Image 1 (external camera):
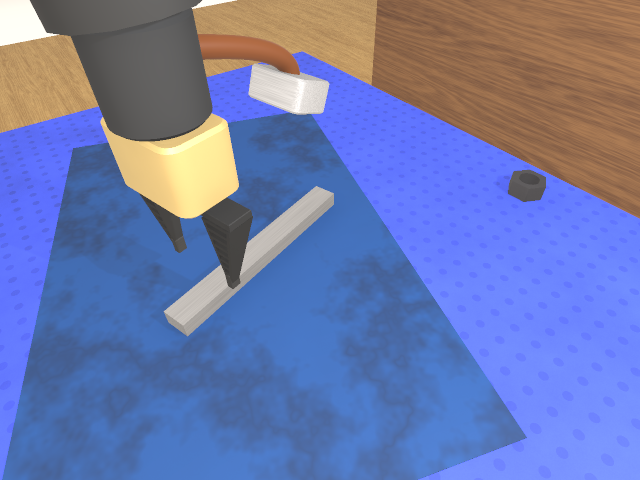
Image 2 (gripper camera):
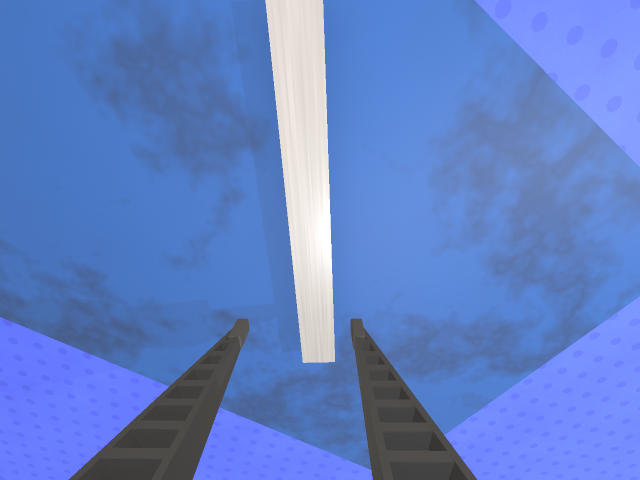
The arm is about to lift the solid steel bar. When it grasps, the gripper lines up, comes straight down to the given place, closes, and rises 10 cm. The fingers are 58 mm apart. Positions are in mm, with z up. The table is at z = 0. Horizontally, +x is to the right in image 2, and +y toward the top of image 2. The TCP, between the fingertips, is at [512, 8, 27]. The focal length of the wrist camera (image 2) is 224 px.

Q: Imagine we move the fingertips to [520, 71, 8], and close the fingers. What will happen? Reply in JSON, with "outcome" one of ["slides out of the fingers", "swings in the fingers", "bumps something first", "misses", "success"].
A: {"outcome": "success"}
